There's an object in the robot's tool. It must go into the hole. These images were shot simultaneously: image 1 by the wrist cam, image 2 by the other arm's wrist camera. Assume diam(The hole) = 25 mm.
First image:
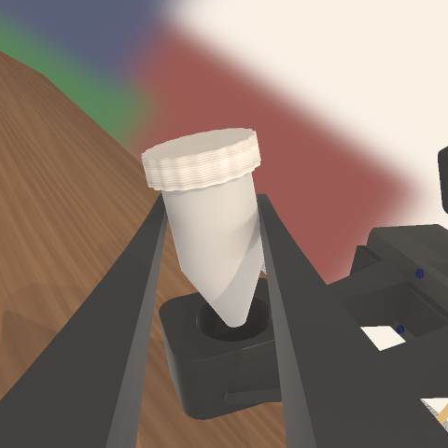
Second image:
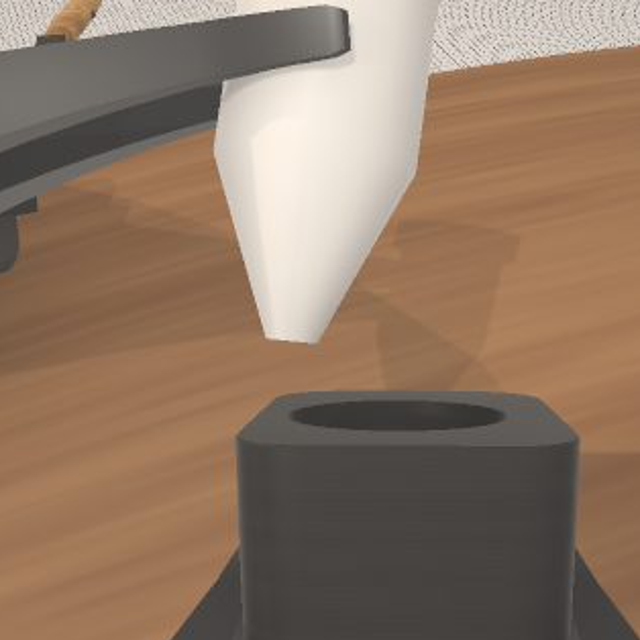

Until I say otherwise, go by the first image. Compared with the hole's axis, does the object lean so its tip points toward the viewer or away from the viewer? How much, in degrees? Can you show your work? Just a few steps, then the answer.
If it were straight, the object would be seen about 51° from end-on
It's seen about 56° from end-on
Its back end leans 56 - 51 = 5° away from the viewer, so its tip points toward the viewer
Final answer: Toward, 5 degrees
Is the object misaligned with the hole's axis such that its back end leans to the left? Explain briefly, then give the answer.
Tip at (236, 321)
50 mm back along its center line: (201, 156)
If it were straight, that would be at (224, 158)
The difference has a component of 23.6 px to the left
At about 4.03 px/mm, that's 23.6 / 4.03 = 5.9 mm
Its back end leans asin(5.9 / 50) = 7° that way, so its tip points to the right
Final answer: Yes
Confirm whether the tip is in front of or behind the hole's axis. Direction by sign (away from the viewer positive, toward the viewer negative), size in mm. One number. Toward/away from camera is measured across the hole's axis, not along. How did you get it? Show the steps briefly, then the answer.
The first image: tip at (236, 321), hole at (233, 316)
The second image: tip at (291, 341), hole at (397, 413)
Let g be the gap along the axis, d the offset away from the first image's camera, and s the offset to the right in the first image
s ≈ 0.6 mm
In the first image it looks -1.5 mm out along the axis: 0.79 g + 0.62 d = -1.5
In the second image it looks -12.3 mm across the axis (right is positive): 0.95 d - 0.3 s = -12.3
Solving: g = 8.1 mm, d = -12.8 mm
Final answer: -12.8
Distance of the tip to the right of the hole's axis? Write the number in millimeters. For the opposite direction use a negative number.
0.6
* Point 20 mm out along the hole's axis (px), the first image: (230, 265)
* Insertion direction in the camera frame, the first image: [0.09, 0.92, 0.38]
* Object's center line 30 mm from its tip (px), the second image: (324, 91)
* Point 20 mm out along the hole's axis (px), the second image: (398, 236)
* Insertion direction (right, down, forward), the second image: [0.00, 0.96, 0.28]
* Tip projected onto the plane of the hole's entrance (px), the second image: (292, 410)
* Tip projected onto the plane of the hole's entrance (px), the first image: (237, 341)
